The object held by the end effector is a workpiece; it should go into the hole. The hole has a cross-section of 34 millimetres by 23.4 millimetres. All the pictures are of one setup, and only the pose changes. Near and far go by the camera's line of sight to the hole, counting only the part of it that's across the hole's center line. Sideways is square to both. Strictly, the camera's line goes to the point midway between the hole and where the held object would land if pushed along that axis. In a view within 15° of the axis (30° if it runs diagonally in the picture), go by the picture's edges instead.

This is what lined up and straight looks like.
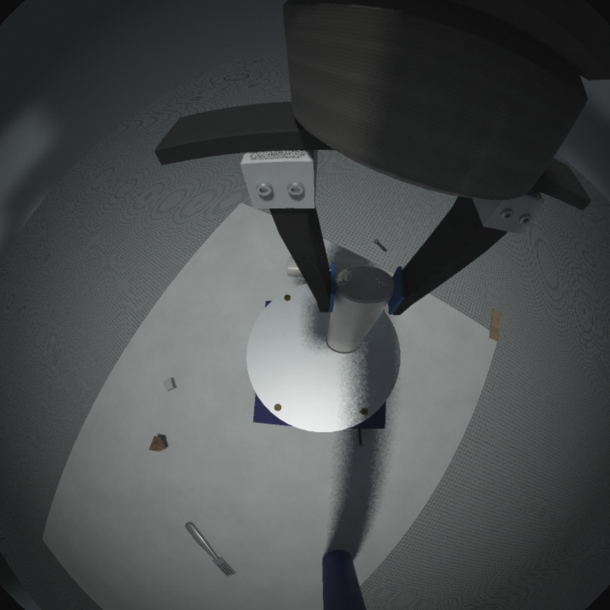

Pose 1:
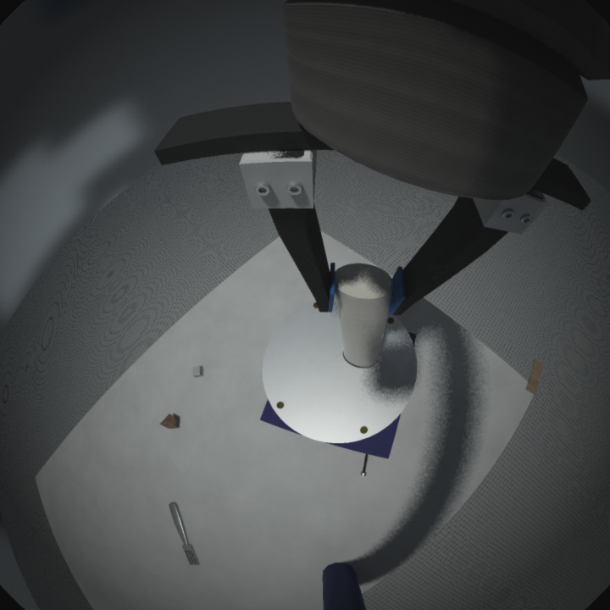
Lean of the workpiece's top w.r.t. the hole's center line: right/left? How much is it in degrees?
0°
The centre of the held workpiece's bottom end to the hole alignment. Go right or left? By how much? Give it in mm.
0 mm
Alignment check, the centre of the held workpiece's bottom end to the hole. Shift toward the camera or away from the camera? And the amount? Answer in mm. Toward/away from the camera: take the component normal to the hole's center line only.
0 mm
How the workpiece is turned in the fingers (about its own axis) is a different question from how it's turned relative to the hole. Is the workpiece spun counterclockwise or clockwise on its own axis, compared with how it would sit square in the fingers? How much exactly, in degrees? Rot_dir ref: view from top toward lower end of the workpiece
Clockwise, 15°
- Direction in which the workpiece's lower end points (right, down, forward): [0.18, 0.50, 0.85]

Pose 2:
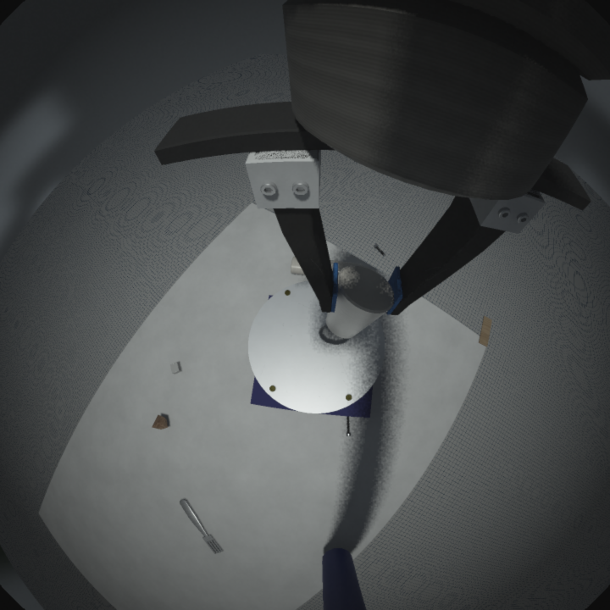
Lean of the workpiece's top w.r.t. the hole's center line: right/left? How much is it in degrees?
Right, 3°
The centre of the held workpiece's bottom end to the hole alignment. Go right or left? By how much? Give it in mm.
Left, 4 mm
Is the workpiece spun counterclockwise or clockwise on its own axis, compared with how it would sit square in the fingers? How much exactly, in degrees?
Clockwise, 32°
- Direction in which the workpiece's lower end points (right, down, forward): [0.03, 0.23, 0.97]

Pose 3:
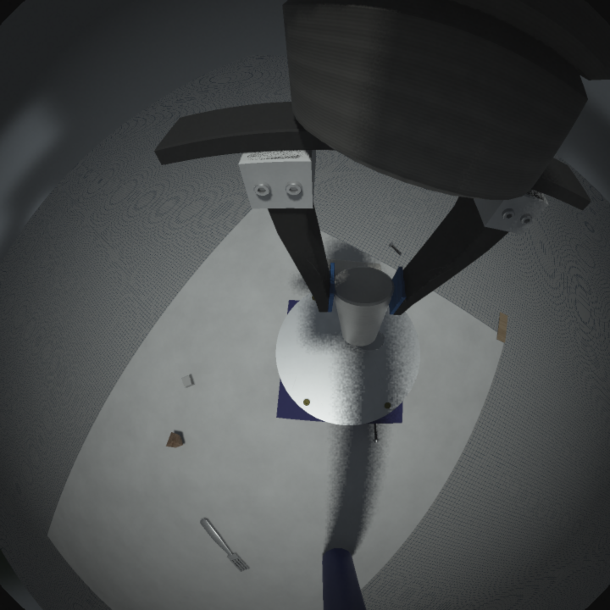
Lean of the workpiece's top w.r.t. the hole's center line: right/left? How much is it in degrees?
Left, 8°
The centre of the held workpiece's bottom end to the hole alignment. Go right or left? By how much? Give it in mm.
Right, 12 mm
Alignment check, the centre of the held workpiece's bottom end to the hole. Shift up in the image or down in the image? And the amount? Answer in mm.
Down, 1 mm
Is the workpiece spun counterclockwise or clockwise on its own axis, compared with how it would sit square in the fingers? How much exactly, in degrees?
Clockwise, 4°
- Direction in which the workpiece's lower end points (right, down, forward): [0.18, 0.32, 0.93]

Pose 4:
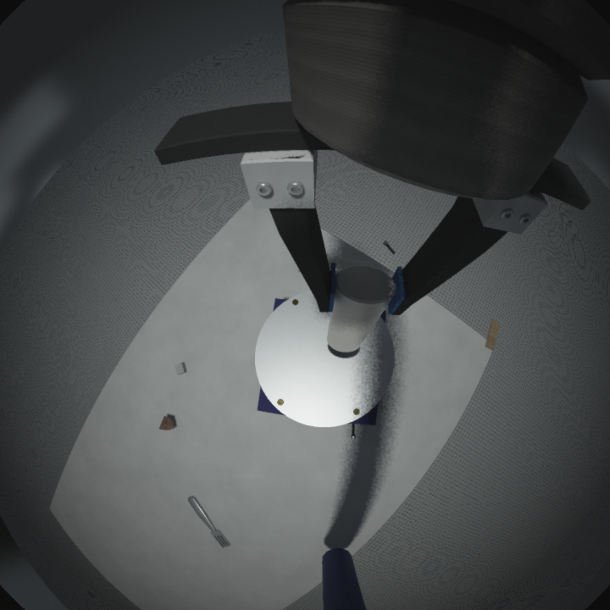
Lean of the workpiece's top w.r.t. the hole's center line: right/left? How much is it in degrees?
0°
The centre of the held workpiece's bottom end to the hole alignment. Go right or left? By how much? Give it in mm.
Right, 3 mm
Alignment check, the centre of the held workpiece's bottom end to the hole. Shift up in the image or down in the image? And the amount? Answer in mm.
Down, 2 mm
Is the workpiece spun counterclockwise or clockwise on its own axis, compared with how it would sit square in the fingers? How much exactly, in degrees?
Clockwise, 6°
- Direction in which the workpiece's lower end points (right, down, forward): [0.05, 0.38, 0.93]

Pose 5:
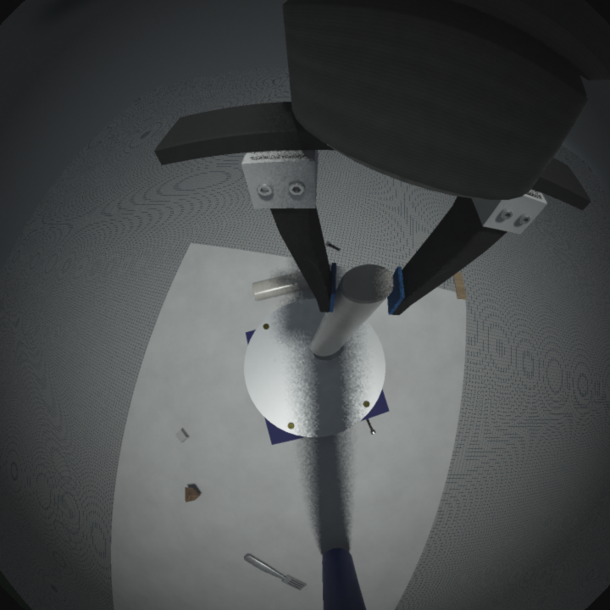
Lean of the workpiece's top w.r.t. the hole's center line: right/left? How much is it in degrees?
Right, 9°
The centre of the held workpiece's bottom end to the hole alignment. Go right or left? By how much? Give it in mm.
Right, 3 mm
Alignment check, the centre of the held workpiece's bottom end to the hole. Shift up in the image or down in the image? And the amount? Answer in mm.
Up, 1 mm
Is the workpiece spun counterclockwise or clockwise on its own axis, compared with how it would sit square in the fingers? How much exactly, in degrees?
Counterclockwise, 26°
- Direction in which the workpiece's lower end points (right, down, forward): [-0.11, 0.40, 0.91]
